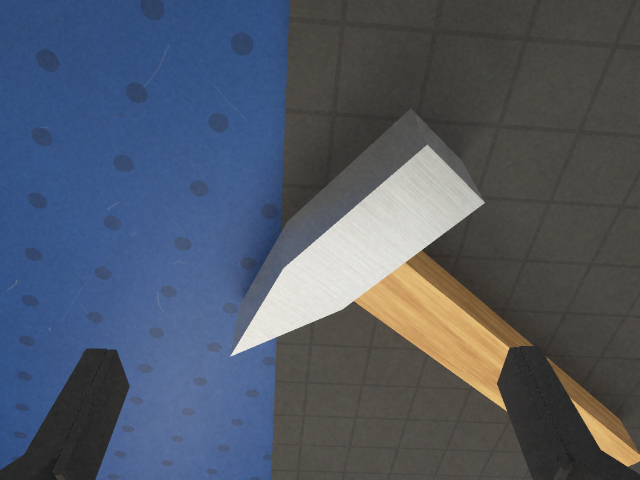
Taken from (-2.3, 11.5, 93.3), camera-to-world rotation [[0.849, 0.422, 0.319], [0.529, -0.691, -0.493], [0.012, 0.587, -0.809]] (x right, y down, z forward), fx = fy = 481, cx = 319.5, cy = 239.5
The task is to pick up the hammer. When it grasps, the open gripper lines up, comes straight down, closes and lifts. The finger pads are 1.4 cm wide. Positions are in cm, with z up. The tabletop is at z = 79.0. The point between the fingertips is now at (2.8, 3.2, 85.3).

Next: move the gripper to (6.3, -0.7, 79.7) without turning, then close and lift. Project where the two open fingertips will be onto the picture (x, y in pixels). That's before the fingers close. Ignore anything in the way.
(221, 339) and (452, 338)

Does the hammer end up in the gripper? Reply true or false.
false

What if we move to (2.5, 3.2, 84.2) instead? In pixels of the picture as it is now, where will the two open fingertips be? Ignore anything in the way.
(126, 329) and (480, 327)

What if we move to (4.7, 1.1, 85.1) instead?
(167, 425) and (494, 422)

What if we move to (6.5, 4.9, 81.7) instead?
(292, 285) and (588, 284)

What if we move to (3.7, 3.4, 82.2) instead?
(189, 293) and (497, 291)

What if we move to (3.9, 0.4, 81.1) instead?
(165, 328) and (430, 326)

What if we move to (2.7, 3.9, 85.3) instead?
(131, 351) and (520, 348)

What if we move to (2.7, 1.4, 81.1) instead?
(144, 297) and (422, 296)
